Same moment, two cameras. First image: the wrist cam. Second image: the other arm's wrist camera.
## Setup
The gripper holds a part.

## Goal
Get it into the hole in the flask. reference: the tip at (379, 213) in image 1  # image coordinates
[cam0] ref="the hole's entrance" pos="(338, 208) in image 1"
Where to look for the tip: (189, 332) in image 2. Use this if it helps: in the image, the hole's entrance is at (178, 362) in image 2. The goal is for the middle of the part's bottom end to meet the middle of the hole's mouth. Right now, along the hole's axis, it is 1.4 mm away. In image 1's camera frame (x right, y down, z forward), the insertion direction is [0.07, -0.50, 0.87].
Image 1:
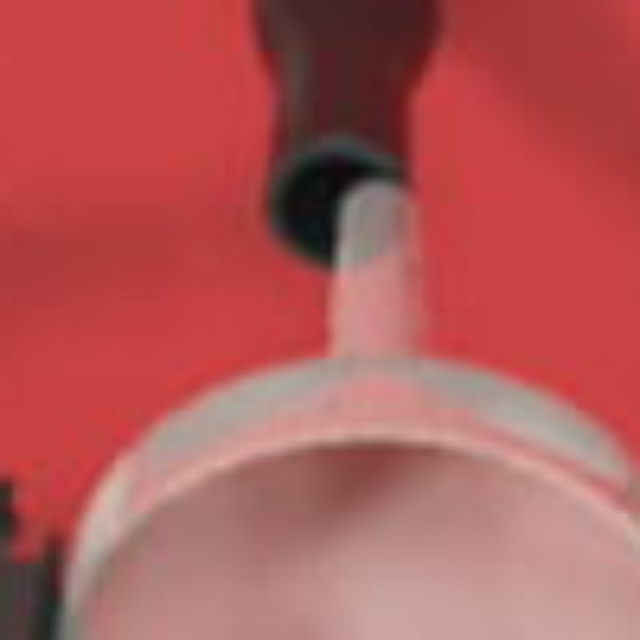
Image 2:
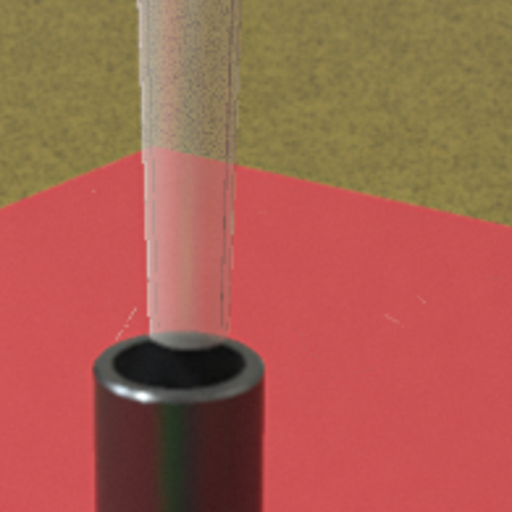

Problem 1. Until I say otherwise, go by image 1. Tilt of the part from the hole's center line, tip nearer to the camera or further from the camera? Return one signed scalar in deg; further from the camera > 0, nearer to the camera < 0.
0.0

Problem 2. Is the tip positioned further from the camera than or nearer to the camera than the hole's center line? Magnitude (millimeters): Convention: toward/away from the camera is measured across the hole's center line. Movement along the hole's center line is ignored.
0.2 mm nearer

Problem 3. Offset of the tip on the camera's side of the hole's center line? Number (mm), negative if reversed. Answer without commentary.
0.2

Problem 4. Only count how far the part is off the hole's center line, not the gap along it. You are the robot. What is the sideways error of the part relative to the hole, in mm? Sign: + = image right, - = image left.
+4.7 mm
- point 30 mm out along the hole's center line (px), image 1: (332, 347)
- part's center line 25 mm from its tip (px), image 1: (379, 328)
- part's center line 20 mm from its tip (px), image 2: (189, 145)
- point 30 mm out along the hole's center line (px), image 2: (178, 73)
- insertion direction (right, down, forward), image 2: [0.01, 0.92, 0.39]
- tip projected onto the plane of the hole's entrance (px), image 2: (189, 344)
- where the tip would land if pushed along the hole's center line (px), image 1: (379, 207)
